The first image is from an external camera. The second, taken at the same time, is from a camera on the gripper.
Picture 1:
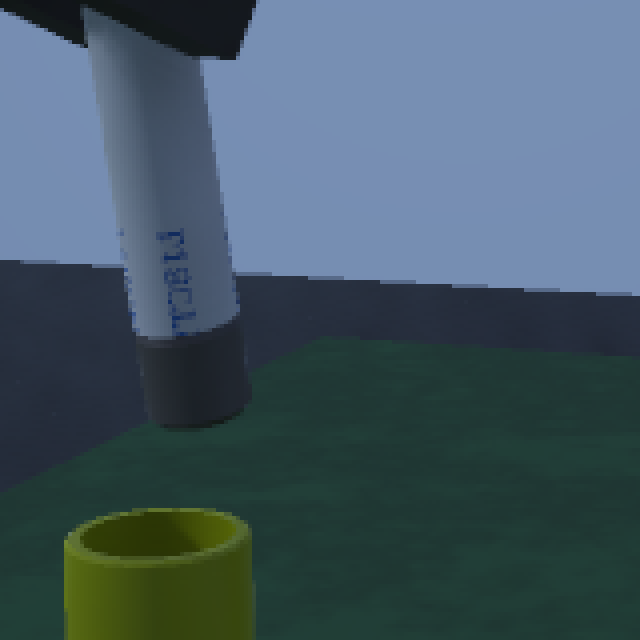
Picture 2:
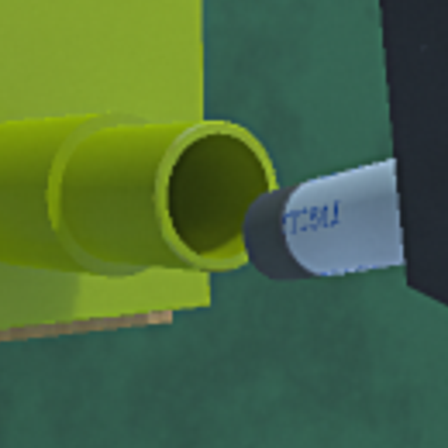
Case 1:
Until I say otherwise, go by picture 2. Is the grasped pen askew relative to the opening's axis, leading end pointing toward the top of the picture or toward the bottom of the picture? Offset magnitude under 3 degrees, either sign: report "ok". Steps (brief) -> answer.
Leading end at (277, 236)
20 mm back along its center line: (376, 216)
If it were straight, that would be at (392, 242)
The difference has a component of 25.6 px toward the top of the picture
At about 9.45 px/mm, that's 25.6 / 9.45 = 2.7 mm
Its rear end leans asin(2.7 / 20) = 8° that way, so its leading end points toward the bottom of the picture
Final answer: Down

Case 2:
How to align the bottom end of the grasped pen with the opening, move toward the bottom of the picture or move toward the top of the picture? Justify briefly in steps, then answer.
Leading end at (277, 236), opening at (219, 196)
Gap along the axis ≈ 11.8 mm
Pushed straight in, it lands at (220, 233)
Its miss has a component of 36.9 px toward the bottom of the picture
Scale that way ≈ 8.07 px/mm
Offset = 36.9 / 8.07 = 4.6 mm
Final answer: Up

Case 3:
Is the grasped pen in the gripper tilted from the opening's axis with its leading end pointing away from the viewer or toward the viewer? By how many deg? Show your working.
If it were straight, the grasped pen would be seen about 38° from end-on
It's seen about 32° from end-on
Its rear end leans 38 - 32 = 6° toward the viewer, so its leading end points away from the viewer
Final answer: Away, 6 degrees
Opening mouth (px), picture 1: (158, 533)
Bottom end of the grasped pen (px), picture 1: (201, 413)
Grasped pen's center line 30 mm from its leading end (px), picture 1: (156, 127)
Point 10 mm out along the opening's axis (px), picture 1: (156, 434)
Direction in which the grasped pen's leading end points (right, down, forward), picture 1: [0.14, 0.98, 0.12]
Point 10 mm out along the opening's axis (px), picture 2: (267, 197)
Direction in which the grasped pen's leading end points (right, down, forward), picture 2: [-0.68, 0.16, 0.72]
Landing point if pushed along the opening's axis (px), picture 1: (203, 529)

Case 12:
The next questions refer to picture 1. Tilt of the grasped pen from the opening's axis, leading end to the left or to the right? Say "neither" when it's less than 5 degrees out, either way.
Right
